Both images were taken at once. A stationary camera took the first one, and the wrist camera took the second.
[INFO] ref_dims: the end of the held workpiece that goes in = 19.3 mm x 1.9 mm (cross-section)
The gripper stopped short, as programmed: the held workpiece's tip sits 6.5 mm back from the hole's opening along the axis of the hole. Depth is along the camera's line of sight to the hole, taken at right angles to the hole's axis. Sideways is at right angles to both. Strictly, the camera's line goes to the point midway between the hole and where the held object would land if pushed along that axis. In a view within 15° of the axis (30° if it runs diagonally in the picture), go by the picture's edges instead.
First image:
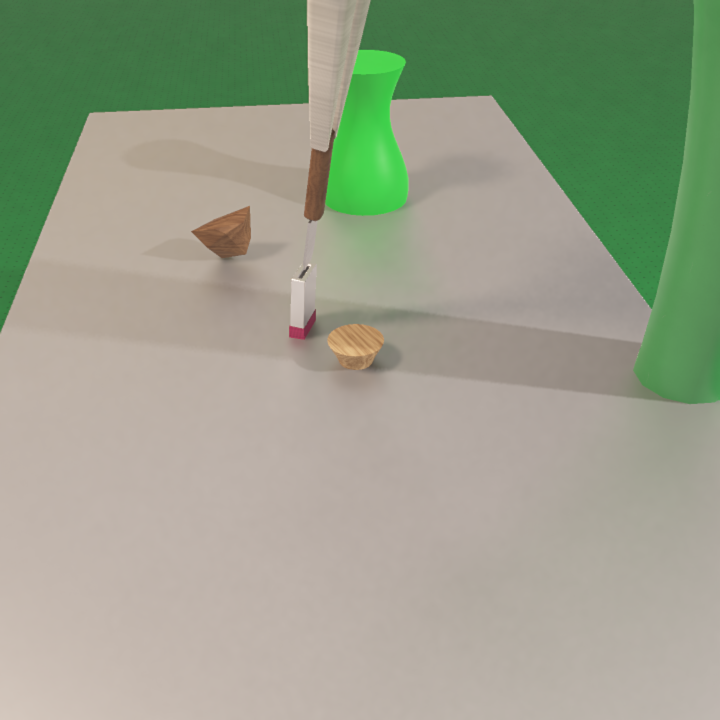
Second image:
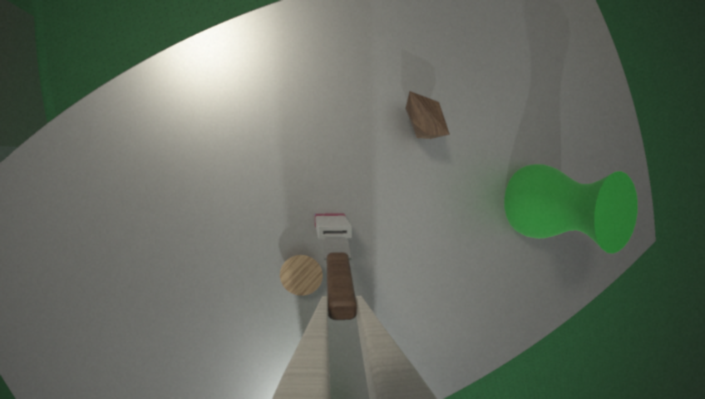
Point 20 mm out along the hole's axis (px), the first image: [305, 247]
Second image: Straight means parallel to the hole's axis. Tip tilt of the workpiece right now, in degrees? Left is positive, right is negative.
-6°
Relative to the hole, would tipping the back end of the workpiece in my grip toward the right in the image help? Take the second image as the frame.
Yes
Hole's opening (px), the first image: [304, 271]
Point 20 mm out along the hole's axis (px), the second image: [337, 238]
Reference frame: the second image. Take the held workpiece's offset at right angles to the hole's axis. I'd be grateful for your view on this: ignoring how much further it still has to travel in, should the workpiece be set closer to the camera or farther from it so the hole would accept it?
closer
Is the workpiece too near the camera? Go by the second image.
No
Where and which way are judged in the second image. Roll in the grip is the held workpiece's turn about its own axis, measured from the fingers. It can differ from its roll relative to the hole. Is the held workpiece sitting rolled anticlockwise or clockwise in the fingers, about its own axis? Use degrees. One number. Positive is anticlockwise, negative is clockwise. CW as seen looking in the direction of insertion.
0
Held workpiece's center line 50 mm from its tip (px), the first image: [314, 207]
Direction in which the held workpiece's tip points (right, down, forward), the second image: [-0.08, -0.26, 0.96]
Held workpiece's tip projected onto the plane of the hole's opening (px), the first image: [307, 272]
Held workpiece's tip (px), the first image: [307, 264]
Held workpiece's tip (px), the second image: [335, 237]
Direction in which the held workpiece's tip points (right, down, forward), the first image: [-0.14, 0.73, 0.67]
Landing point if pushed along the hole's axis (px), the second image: [334, 235]
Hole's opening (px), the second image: [335, 232]
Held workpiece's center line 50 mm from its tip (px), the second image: [337, 263]
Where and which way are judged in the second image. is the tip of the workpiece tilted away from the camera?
no
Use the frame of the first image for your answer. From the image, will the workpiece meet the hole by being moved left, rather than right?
Yes
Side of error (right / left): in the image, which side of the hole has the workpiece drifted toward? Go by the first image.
Right
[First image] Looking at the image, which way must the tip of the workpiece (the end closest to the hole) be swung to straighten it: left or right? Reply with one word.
right
